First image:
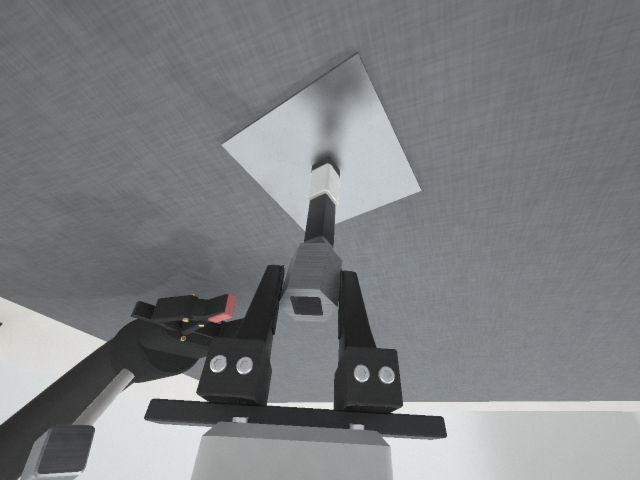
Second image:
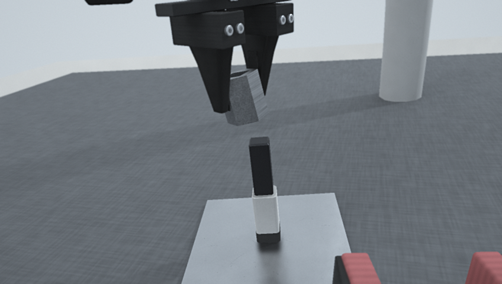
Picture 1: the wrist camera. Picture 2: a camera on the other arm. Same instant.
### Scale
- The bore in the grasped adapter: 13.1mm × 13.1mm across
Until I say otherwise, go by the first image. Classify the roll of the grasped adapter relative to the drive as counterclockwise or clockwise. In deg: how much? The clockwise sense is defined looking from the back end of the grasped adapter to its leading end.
26° clockwise
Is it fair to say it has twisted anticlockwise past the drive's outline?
No
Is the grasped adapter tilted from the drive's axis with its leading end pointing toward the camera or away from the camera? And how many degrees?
8° away
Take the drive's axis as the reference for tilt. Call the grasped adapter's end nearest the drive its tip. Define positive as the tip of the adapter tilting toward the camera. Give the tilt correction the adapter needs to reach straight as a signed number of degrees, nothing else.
8
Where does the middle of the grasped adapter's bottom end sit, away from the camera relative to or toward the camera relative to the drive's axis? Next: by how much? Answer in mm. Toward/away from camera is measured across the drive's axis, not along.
7 mm toward
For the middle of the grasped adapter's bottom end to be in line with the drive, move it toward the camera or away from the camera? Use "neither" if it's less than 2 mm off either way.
Away
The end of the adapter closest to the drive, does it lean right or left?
It leans right.
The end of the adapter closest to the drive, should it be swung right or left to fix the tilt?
It should be swung left.
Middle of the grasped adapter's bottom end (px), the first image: (316, 259)
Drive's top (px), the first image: (318, 246)
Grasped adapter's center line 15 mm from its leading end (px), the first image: (311, 282)
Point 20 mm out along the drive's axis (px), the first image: (315, 276)
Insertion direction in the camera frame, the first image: [0.06, -0.75, 0.66]
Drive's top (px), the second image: (259, 140)
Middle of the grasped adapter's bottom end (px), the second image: (248, 118)
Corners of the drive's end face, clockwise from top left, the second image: (251, 137), (267, 136), (267, 142), (250, 144)
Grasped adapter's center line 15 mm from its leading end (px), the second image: (242, 95)
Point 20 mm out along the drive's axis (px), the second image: (255, 110)
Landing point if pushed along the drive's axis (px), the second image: (250, 138)
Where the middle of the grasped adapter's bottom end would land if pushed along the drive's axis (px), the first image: (318, 238)
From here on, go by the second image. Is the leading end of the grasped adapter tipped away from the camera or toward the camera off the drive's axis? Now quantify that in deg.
2° toward
